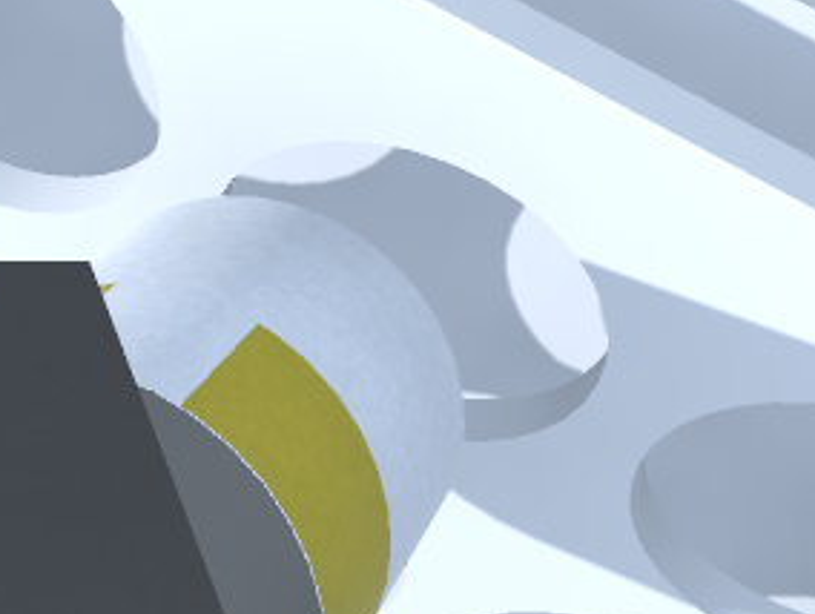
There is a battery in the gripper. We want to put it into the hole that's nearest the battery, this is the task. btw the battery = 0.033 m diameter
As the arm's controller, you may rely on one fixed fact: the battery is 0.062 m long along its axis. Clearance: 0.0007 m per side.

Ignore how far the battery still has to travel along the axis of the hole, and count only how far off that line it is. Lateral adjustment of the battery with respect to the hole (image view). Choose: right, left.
Right

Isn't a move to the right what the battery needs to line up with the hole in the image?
Yes

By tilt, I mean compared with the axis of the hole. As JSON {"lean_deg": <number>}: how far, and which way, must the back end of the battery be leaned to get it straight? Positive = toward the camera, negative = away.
{"lean_deg": -23.3}

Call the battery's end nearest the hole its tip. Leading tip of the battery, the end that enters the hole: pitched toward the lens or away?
Away

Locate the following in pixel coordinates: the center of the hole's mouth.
(398, 299)

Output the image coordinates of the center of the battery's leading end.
(258, 391)

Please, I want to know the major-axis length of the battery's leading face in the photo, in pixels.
420

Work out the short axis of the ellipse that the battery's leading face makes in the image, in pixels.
352

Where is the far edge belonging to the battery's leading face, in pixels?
(177, 537)

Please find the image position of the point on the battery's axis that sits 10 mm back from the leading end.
(212, 443)

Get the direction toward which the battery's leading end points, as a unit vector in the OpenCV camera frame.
[0.46, -0.31, 0.83]

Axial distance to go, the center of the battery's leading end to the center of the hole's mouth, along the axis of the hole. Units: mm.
15 mm

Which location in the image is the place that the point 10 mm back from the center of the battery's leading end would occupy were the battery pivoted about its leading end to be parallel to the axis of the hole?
(209, 485)

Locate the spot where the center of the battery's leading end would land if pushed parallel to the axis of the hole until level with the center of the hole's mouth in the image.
(324, 265)

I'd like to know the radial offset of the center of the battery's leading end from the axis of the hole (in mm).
7
